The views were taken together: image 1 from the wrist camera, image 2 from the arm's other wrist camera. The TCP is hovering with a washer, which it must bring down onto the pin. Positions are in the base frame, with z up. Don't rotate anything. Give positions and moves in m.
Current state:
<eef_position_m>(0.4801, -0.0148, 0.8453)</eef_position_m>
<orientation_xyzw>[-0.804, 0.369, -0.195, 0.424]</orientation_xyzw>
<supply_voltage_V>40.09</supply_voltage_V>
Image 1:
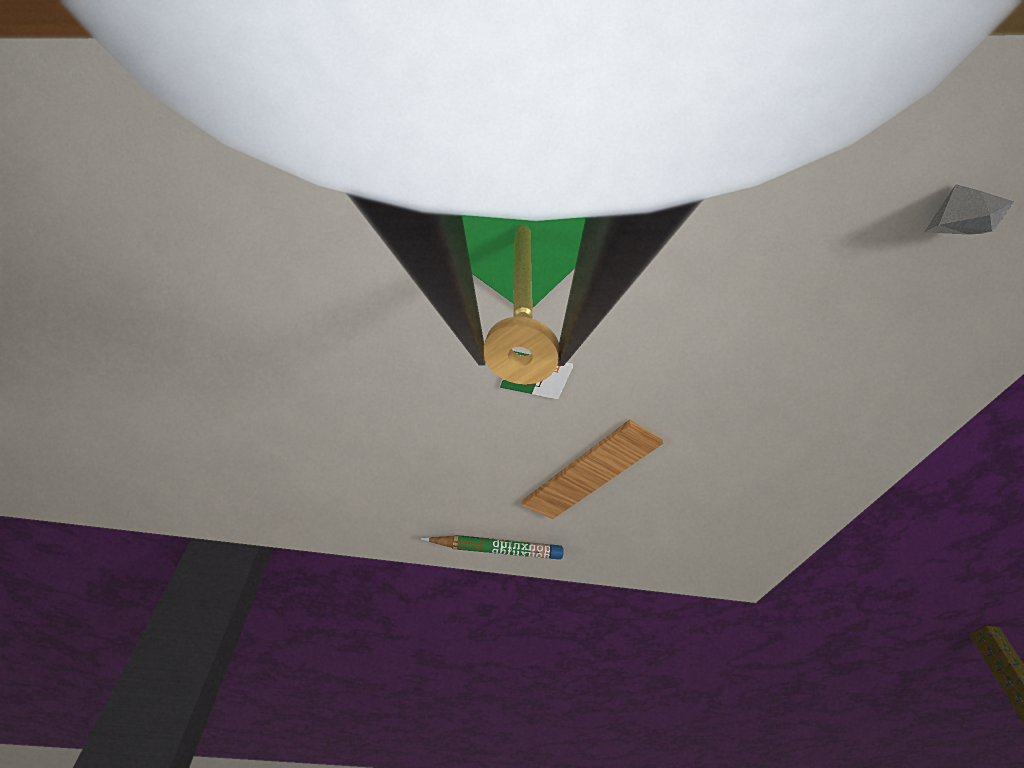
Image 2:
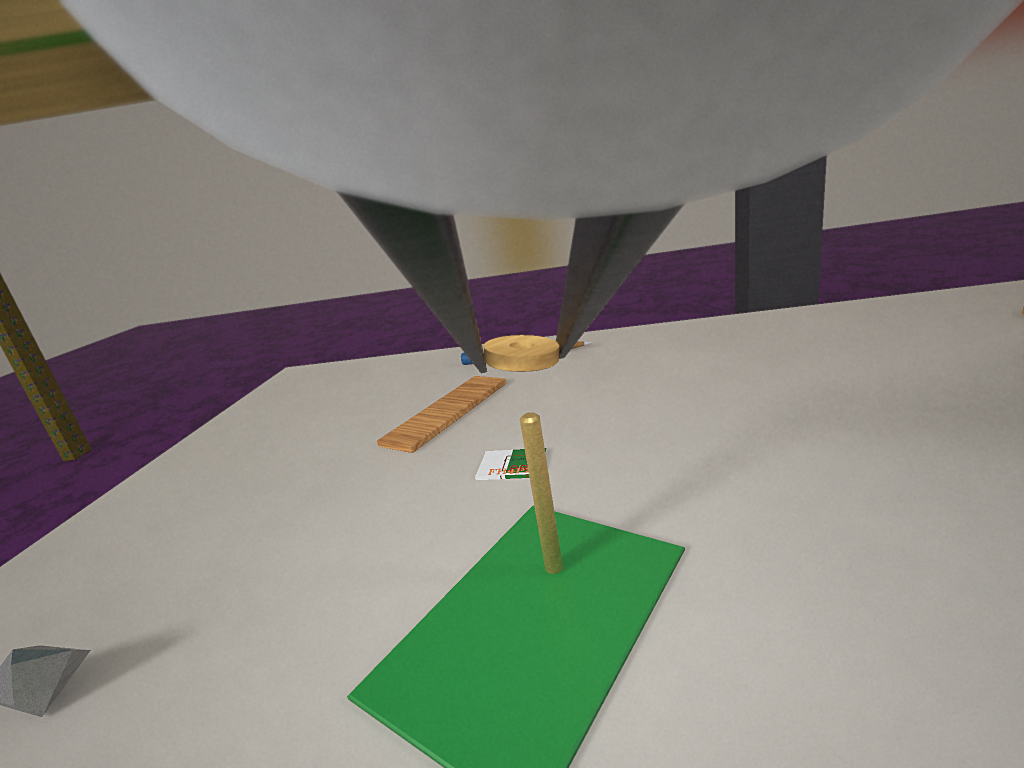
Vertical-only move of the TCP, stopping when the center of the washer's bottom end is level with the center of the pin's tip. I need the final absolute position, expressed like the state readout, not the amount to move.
(0.4801, -0.0148, 0.8259)

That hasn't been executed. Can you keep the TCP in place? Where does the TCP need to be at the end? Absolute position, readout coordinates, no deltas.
(0.4801, -0.0148, 0.8453)
